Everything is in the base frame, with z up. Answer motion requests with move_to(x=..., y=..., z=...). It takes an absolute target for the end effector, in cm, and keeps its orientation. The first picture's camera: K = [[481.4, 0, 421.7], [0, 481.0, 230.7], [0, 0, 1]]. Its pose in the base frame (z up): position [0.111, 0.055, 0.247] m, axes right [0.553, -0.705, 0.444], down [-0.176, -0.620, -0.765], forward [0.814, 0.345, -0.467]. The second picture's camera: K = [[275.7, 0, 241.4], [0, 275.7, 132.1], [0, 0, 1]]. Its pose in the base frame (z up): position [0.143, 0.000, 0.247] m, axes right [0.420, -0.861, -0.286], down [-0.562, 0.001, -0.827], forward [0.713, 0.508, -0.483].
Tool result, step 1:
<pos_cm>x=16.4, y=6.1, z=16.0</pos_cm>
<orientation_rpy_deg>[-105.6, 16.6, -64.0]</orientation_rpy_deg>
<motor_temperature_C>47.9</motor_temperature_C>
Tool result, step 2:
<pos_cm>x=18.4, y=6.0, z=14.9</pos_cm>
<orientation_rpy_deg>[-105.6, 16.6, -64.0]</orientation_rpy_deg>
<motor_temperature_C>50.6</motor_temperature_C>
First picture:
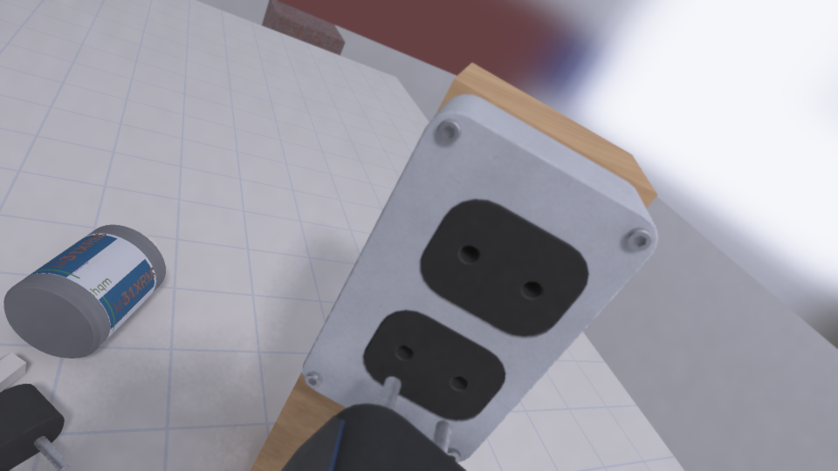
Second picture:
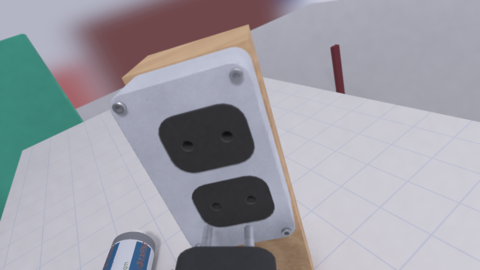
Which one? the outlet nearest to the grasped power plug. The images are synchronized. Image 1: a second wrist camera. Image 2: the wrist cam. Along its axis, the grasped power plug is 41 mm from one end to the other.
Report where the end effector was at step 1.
x=16.4, y=6.1, z=16.0
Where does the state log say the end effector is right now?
x=18.4, y=6.0, z=14.9
